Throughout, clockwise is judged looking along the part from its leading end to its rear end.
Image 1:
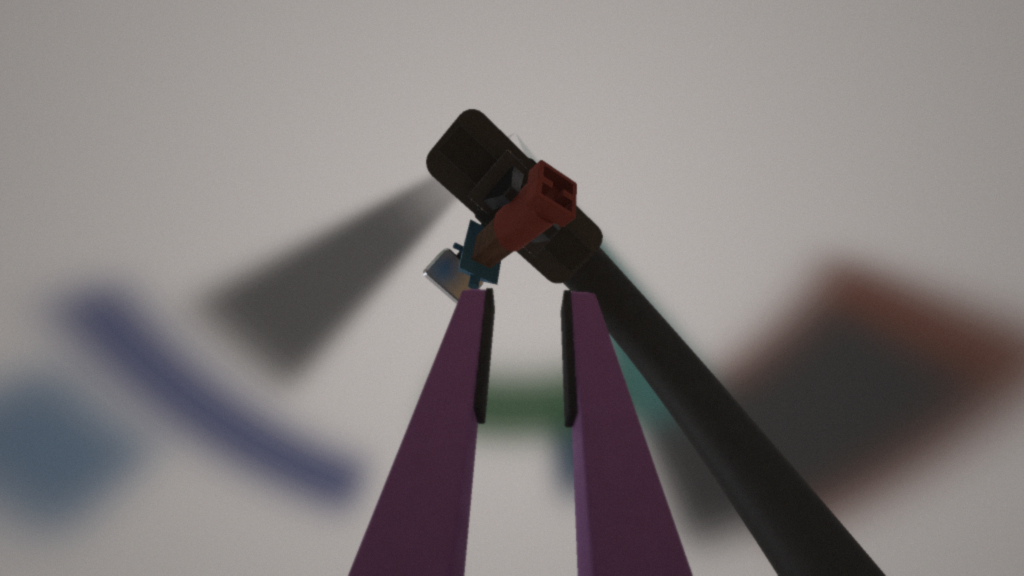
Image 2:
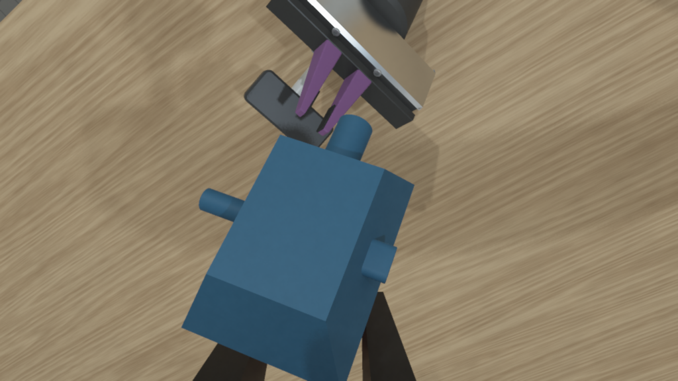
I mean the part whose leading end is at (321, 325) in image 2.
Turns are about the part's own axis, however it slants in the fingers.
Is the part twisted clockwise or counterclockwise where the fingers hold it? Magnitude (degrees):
19° counterclockwise

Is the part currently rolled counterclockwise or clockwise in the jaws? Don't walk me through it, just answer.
Counterclockwise
